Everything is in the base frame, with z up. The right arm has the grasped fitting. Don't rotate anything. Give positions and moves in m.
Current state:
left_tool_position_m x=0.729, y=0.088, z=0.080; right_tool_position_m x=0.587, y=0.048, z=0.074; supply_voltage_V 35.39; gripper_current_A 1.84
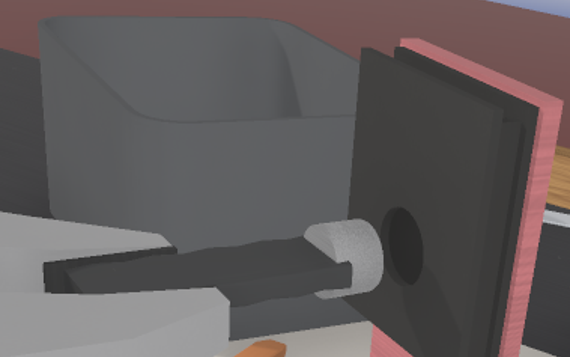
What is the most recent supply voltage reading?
35.39 V
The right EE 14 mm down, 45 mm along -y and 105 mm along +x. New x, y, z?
x=0.692, y=0.003, z=0.060
